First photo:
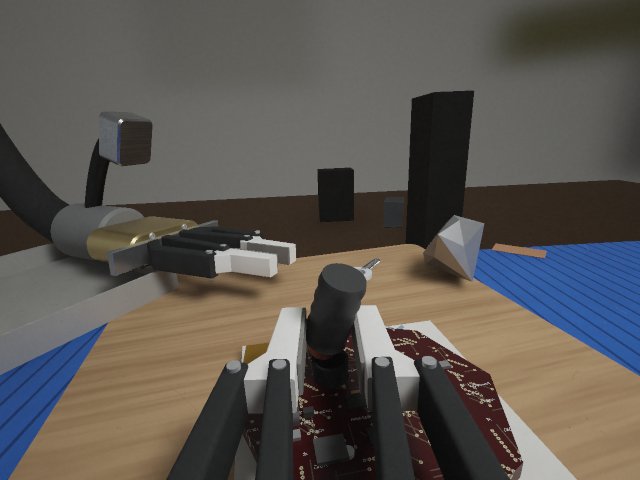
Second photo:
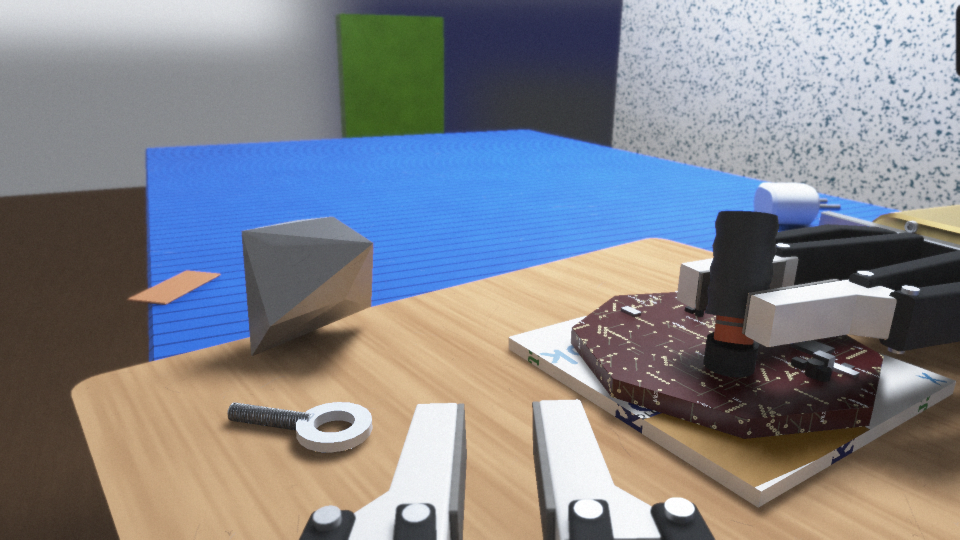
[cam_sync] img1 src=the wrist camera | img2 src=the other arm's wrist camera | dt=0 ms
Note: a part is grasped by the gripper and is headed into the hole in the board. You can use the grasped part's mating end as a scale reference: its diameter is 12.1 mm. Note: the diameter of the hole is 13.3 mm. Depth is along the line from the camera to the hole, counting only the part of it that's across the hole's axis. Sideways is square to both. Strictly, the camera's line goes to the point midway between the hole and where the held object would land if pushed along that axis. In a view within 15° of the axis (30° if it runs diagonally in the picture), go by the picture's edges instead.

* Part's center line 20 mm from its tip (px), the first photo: (331, 317)
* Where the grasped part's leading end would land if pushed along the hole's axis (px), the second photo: (732, 347)
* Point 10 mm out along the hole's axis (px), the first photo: (329, 338)
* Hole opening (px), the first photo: (330, 358)
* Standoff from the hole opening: 2 mm
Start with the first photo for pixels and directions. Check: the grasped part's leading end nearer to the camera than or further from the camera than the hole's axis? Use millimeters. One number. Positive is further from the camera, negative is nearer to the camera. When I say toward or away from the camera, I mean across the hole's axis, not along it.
+4
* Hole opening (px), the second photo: (732, 341)
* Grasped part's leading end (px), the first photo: (321, 349)
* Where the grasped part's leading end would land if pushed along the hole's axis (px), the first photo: (321, 353)
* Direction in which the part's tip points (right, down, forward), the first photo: [-0.21, 0.84, 0.50]
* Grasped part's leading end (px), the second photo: (733, 341)
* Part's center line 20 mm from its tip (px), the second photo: (739, 281)
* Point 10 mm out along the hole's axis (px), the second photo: (736, 313)
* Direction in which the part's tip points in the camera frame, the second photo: [-0.11, 0.99, 0.01]
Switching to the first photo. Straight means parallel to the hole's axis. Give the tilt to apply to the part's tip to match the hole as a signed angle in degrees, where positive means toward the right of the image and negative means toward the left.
+14°
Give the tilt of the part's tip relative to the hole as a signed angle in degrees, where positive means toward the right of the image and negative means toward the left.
-14°
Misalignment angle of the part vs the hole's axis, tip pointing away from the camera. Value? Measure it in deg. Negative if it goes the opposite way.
+13
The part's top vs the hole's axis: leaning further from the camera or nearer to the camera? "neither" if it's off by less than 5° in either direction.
Nearer
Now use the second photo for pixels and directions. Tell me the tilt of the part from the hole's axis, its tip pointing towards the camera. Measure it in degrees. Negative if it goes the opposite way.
+19
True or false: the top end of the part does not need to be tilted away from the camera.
True
